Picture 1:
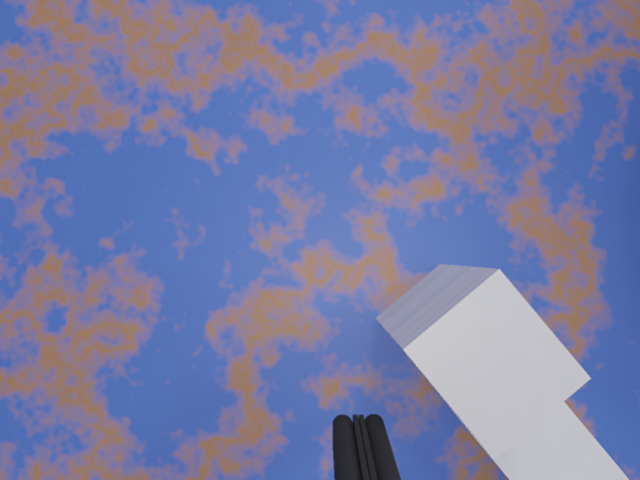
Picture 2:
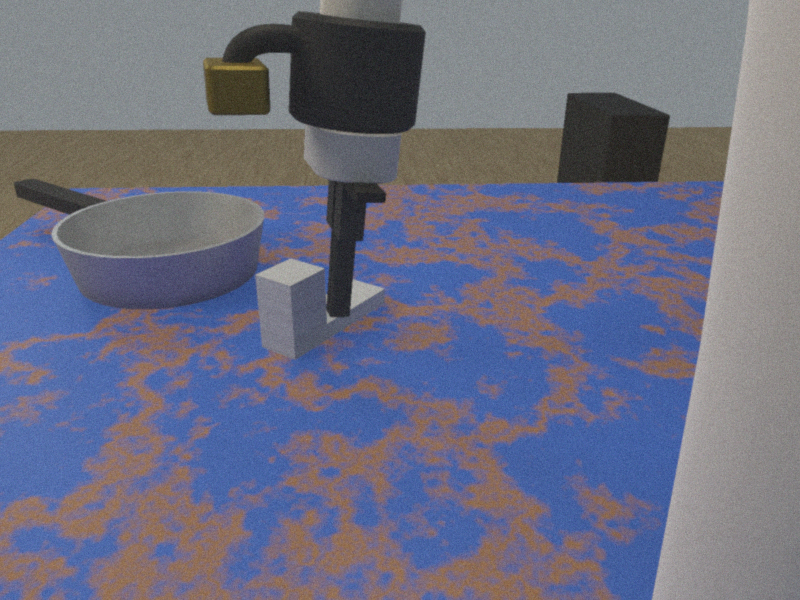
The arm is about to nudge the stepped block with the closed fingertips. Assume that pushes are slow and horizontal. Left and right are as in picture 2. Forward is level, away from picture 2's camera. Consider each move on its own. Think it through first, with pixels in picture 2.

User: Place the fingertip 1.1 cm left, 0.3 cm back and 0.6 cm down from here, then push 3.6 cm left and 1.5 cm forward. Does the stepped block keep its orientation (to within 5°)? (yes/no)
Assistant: Center of mass: (309, 308)
Path: (320, 323) to (269, 312)
Looking along the push, its line passes 3.3 cm left of the center of mass.
Pushing on the left turns it clockwise.
Answer: no

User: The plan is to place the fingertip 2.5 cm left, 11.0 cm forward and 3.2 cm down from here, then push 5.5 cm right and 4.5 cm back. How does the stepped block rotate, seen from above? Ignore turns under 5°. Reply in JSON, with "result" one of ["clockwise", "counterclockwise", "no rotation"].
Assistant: Center of mass: (309, 308)
Path: (319, 285) to (386, 311)
Looking along the push, its line passes 5.5 cm left of the center of mass.
Pushing on the left turns it clockwise.
Answer: {"result": "clockwise"}
